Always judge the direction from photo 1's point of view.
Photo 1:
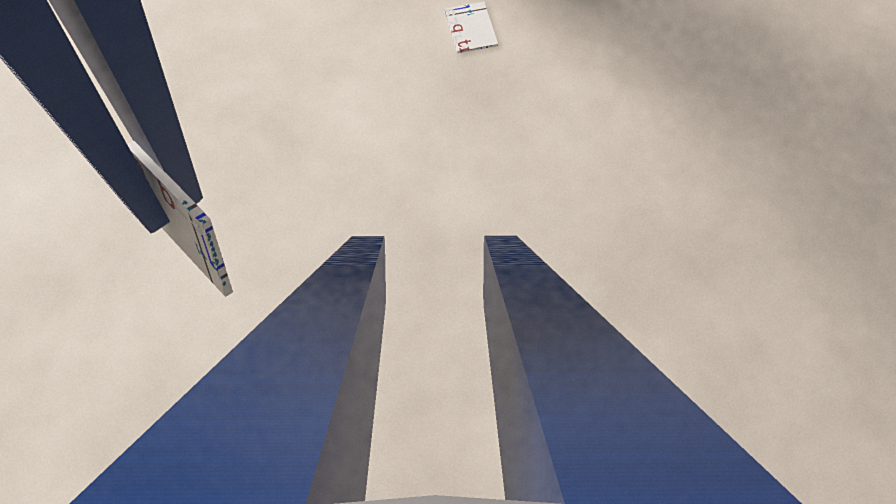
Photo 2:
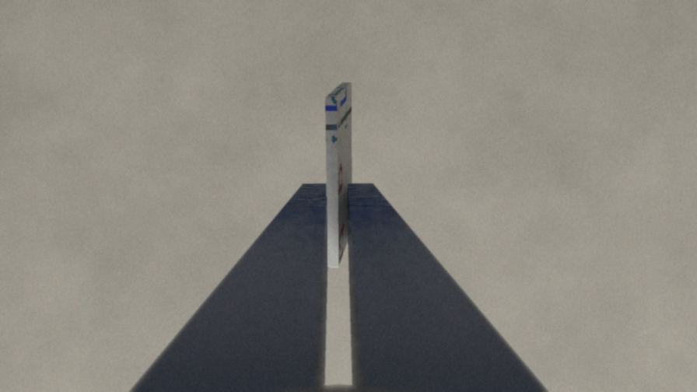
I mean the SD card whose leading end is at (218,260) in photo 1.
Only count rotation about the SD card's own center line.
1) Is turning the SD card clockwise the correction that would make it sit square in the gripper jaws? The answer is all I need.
no

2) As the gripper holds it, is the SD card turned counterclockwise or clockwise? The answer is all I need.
clockwise
